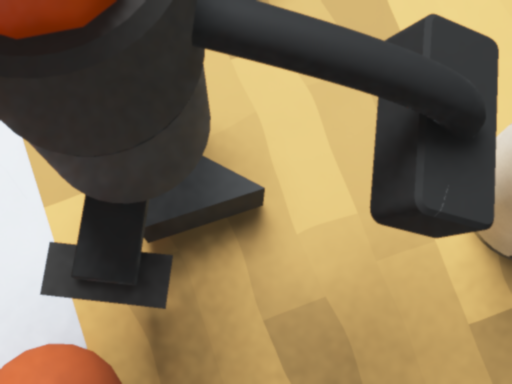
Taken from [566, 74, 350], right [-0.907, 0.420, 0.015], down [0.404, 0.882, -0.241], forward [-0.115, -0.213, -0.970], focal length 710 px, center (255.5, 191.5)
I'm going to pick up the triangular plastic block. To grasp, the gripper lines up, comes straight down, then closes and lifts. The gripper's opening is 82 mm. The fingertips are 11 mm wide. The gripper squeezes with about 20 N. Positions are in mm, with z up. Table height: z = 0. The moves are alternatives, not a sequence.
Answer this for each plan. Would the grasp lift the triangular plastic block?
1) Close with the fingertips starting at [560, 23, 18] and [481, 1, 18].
No
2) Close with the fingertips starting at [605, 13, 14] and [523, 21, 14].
No
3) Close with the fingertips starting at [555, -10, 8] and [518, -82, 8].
No
